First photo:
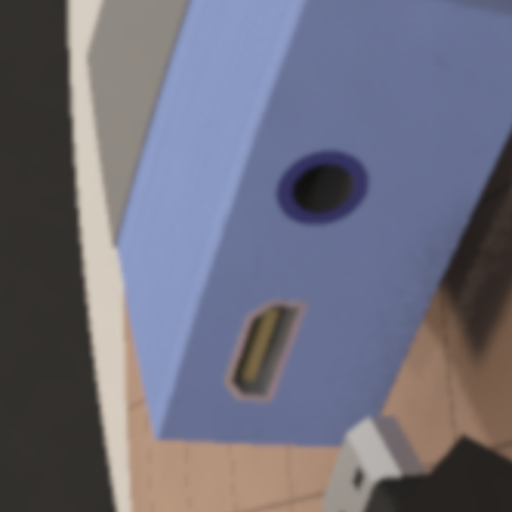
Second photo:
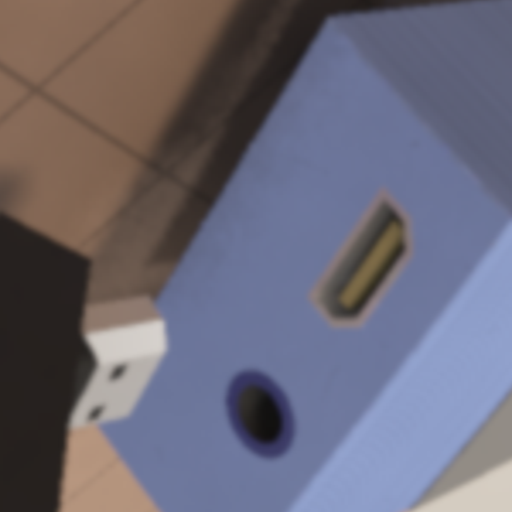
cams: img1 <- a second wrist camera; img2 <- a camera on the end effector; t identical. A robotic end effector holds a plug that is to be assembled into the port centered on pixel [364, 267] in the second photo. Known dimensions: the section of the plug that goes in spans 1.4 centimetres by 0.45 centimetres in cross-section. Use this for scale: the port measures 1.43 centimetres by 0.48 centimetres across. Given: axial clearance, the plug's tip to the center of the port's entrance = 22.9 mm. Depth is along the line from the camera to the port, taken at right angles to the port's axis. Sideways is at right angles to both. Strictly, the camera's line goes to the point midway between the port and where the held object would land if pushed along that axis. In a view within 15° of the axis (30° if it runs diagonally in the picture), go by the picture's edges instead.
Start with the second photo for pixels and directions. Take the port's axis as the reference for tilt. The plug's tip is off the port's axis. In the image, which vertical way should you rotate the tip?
Up

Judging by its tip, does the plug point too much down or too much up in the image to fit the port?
down

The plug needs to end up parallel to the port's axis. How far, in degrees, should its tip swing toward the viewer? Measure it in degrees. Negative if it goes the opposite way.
-6

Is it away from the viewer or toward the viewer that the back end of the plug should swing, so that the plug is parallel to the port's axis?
Toward

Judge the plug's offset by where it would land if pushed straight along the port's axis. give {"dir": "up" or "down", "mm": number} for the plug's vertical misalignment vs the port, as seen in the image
{"dir": "down", "mm": 3}

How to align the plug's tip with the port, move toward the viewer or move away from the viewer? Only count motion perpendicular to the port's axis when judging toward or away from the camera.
Toward

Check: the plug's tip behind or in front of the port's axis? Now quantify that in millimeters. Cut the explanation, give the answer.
8 mm behind

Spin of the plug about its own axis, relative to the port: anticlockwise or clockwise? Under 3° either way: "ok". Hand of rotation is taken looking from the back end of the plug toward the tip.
ok

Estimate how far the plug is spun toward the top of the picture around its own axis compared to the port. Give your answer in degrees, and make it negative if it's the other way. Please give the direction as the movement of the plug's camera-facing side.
0

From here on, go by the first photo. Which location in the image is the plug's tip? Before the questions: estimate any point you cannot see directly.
(353, 466)

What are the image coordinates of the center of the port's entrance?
(262, 351)

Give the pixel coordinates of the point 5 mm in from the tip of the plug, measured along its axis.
(374, 505)

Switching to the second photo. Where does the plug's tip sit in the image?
(135, 363)

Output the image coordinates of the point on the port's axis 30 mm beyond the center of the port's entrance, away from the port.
(118, 336)

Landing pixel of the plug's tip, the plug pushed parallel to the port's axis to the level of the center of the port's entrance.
(315, 310)

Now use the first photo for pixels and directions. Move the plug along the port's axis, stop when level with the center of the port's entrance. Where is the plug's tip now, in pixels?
(295, 298)
